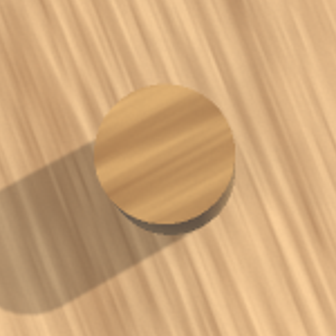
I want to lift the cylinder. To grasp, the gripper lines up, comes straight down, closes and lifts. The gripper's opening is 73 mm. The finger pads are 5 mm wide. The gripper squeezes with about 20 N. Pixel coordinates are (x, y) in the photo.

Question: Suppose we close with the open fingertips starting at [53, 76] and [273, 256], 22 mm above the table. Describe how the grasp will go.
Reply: It's held firmly, and lifts cleanly.
